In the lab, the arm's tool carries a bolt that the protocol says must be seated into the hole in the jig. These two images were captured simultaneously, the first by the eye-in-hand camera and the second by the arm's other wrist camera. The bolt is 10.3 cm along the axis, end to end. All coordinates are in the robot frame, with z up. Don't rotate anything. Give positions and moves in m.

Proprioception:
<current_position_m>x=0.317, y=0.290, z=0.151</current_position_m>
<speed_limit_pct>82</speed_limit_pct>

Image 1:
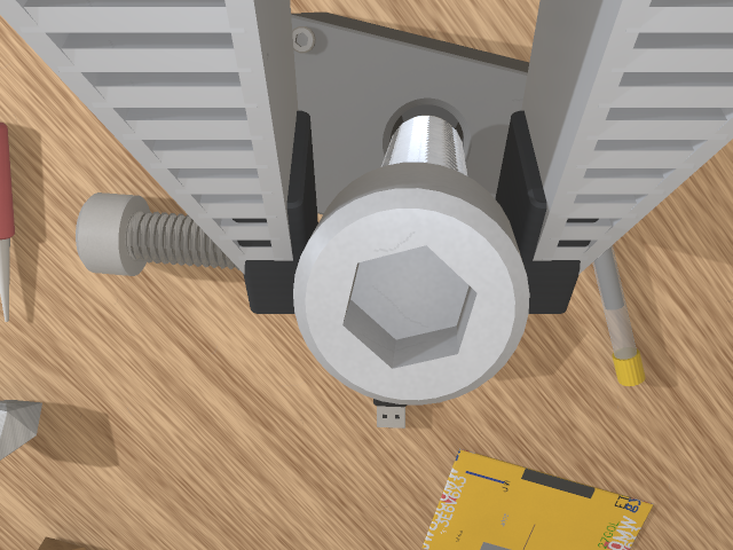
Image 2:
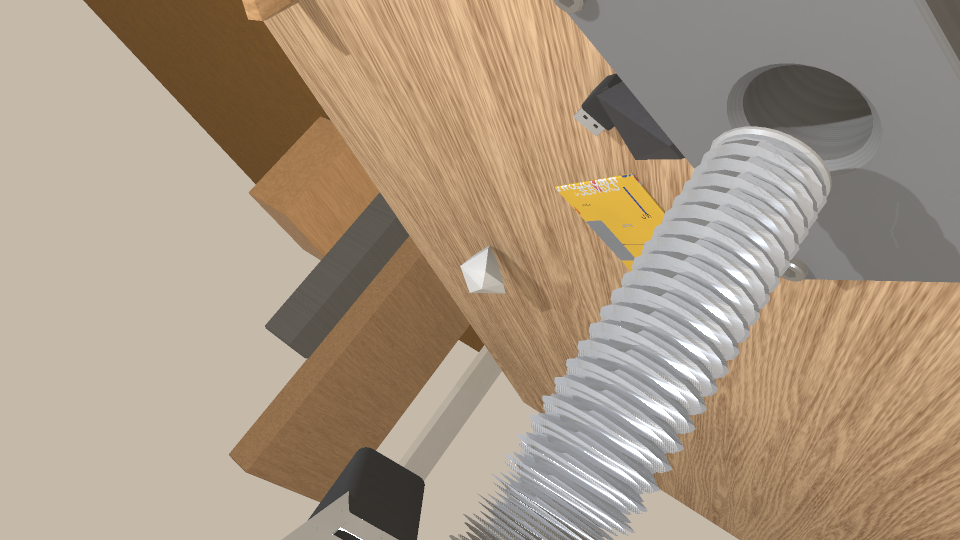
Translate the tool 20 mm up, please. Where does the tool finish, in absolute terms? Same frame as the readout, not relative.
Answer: x=0.317, y=0.290, z=0.171
